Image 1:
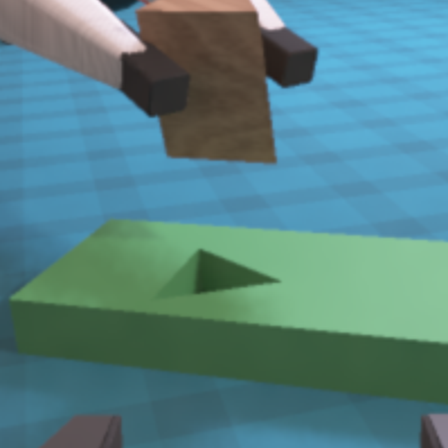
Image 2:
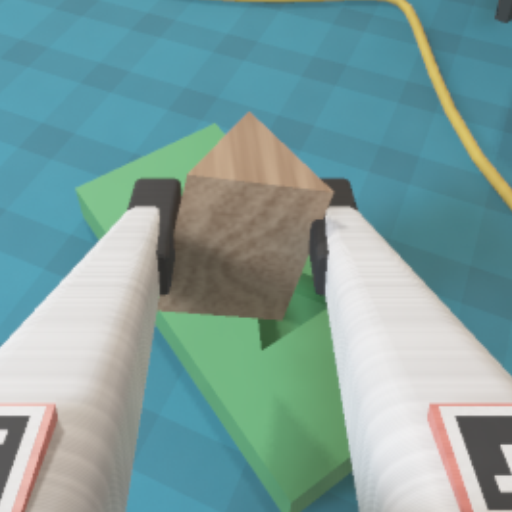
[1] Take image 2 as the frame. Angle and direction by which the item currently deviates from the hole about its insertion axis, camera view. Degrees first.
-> 30° clockwise

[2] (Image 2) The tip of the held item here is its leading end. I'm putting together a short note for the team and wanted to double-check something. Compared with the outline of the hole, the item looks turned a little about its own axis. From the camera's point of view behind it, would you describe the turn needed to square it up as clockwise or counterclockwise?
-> Counterclockwise

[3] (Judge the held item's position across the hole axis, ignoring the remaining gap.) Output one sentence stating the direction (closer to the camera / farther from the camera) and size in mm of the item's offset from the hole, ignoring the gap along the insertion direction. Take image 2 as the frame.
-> The item is 15.2 mm closer to the camera.

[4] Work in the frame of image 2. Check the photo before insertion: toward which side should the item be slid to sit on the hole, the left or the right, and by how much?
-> The right, 18.5 mm

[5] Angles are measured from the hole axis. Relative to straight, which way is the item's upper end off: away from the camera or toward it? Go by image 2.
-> Its upper end is off away from the camera.

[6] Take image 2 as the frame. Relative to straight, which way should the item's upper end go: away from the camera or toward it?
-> Its upper end should go toward the camera.

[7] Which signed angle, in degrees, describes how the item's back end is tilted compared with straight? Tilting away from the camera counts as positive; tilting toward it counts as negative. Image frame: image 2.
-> +10°

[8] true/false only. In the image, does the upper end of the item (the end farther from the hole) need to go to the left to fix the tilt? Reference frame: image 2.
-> true

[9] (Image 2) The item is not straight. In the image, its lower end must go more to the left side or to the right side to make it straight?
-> right
